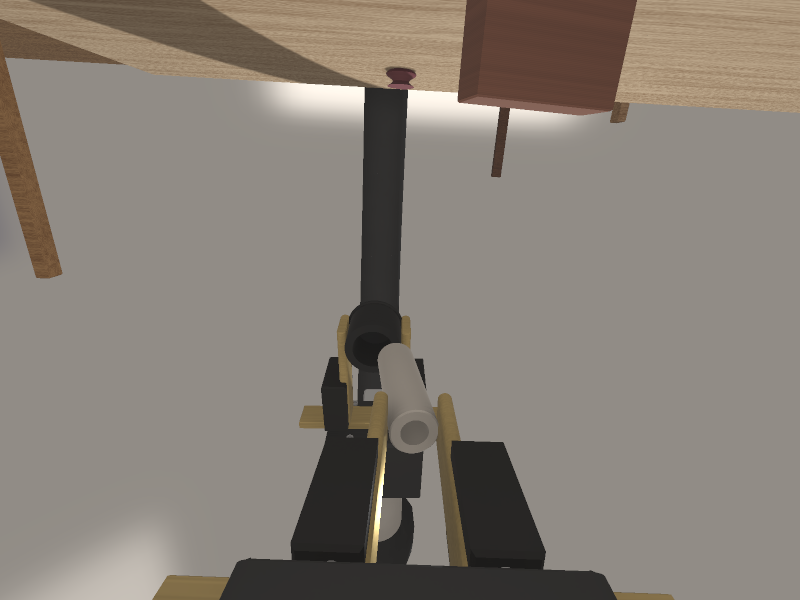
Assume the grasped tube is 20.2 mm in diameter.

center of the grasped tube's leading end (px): [395, 359]
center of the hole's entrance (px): [372, 349]
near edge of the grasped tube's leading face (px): [396, 342]
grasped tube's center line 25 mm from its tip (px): [401, 381]
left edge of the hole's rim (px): [352, 348]
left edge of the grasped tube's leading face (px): [377, 359]
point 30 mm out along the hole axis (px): [369, 381]
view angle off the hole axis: 33°
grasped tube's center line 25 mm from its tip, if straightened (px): [395, 387]
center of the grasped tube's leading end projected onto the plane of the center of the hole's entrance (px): [395, 347]
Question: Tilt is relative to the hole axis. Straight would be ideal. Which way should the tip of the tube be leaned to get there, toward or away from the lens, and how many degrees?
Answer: Toward the lens, 9°
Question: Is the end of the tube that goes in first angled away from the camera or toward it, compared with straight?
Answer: away
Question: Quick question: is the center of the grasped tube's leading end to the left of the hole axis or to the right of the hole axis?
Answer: right
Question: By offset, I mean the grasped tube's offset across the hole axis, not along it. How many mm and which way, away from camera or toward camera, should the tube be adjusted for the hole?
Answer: 2 mm away from the camera.
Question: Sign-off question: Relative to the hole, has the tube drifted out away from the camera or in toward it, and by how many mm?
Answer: In toward the camera, 2 mm
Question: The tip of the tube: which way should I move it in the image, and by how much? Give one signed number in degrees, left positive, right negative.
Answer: -6°
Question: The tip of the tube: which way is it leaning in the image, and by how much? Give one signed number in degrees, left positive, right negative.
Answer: 6°
